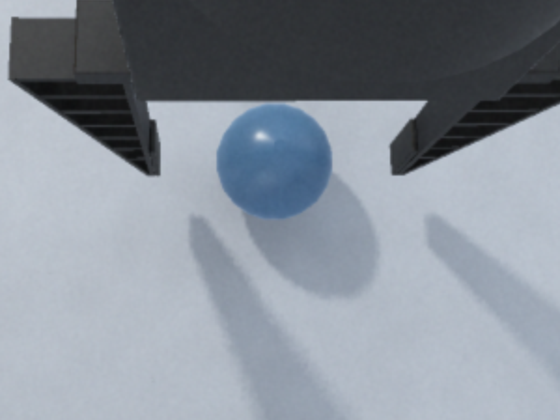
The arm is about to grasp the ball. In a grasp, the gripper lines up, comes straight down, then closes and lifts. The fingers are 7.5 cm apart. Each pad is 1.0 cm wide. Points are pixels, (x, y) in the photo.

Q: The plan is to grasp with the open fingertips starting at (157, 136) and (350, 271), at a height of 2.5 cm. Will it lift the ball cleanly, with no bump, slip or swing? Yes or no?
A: No
